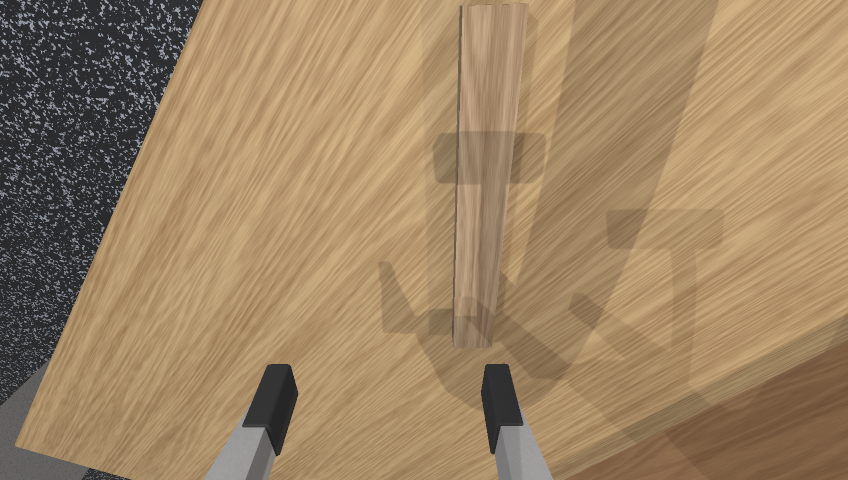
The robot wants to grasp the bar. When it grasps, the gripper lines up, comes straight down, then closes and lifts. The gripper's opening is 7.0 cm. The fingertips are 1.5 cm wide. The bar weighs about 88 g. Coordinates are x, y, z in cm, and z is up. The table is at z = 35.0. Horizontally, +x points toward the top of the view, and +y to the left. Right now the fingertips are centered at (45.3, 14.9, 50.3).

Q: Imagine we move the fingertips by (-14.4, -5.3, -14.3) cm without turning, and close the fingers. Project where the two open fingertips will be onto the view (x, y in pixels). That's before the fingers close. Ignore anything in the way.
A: (427, 345) and (503, 345)

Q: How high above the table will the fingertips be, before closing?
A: 1.0 cm

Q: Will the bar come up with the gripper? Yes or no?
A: Yes

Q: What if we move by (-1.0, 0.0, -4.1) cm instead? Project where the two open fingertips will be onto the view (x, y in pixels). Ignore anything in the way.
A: (322, 319) and (468, 319)

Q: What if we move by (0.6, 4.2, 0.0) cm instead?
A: (175, 371) and (369, 370)

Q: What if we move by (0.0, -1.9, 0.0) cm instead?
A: (347, 379) and (534, 378)

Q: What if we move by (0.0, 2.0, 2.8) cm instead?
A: (206, 456) and (433, 455)

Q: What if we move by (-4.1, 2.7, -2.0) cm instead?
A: (267, 398) and (413, 398)

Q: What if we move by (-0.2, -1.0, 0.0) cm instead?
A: (323, 382) and (508, 382)

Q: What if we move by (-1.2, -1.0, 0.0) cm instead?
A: (325, 398) and (504, 397)
